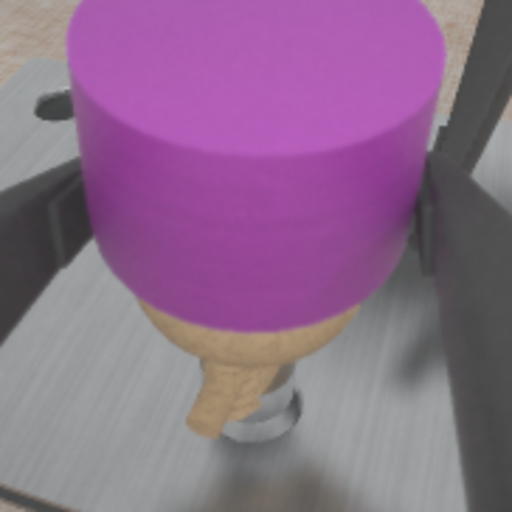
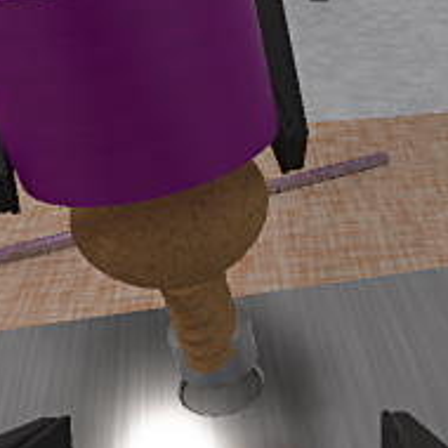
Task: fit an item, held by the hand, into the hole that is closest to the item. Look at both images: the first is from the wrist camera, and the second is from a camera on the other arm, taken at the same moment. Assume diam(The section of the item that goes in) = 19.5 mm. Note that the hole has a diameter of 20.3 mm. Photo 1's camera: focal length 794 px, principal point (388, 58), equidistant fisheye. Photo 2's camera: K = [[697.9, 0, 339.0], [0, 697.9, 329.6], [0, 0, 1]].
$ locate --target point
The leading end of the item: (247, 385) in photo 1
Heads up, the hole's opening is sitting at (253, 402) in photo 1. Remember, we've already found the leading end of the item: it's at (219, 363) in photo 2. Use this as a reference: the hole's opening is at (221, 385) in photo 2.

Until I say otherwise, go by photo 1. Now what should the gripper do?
Tilt the item's tail end 3 degrees left and 6 degrees away from the camera, pivoting on its tip. Move the item 0.8 mm right. Then slide it straight in.

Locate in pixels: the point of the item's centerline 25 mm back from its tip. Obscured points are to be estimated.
(248, 317)

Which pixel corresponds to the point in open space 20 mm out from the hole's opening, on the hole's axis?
(246, 345)

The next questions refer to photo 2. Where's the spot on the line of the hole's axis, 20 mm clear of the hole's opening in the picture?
(209, 323)

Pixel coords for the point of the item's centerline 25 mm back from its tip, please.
(193, 278)

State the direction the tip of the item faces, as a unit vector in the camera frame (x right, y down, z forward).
[0.14, 0.79, 0.59]

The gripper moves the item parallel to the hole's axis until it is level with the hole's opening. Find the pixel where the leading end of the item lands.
(223, 382)

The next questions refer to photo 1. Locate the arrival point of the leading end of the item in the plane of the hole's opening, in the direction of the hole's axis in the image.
(249, 404)

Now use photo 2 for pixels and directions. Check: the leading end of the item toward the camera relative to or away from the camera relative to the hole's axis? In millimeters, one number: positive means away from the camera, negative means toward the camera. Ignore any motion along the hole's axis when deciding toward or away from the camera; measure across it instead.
0.6
